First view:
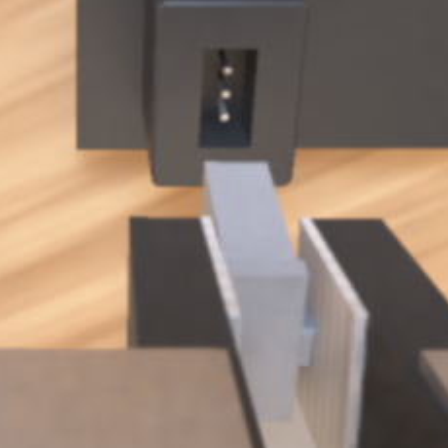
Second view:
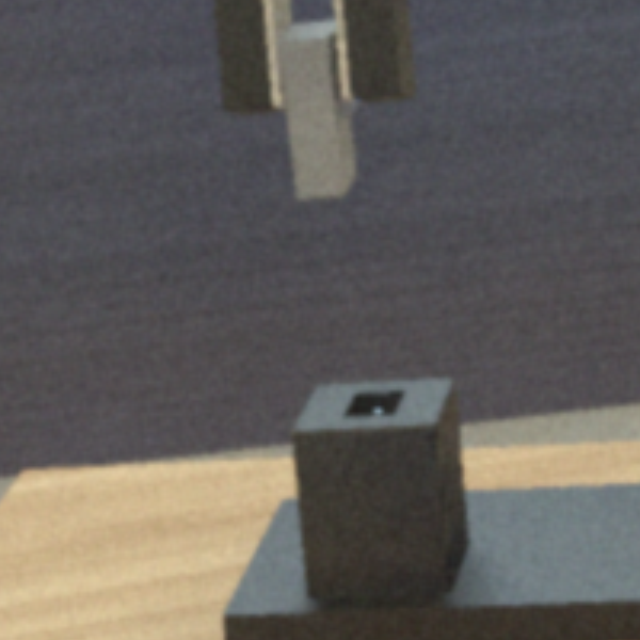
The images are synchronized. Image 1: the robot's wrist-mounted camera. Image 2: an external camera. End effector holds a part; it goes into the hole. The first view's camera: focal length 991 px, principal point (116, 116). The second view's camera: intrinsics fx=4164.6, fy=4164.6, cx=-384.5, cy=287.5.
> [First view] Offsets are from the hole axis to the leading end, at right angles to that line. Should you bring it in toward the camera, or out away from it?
Out away from it
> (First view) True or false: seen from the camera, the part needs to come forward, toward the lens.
False
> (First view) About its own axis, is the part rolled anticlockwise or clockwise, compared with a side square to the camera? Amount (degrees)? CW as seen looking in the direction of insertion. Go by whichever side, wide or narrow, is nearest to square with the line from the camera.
14° clockwise
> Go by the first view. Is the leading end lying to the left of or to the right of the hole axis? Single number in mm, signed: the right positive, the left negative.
-3.1
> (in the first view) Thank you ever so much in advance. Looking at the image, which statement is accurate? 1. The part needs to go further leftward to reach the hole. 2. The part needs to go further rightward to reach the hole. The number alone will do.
2
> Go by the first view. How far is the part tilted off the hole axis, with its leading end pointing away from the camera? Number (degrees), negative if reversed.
0
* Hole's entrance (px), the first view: (227, 99)
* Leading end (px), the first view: (231, 218)
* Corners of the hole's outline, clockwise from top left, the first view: (203, 48), (258, 48), (250, 148), (198, 148)
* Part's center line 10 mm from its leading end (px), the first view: (244, 281)
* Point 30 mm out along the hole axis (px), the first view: (273, 240)
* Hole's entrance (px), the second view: (374, 404)
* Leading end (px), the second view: (327, 189)
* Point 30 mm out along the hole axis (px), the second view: (352, 156)
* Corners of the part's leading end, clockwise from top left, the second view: (310, 181), (356, 177), (344, 196), (297, 200)
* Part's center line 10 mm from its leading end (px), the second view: (317, 105)
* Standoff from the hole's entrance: 26.3 mm
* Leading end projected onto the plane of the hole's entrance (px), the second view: (346, 405)
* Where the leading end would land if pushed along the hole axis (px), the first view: (199, 99)
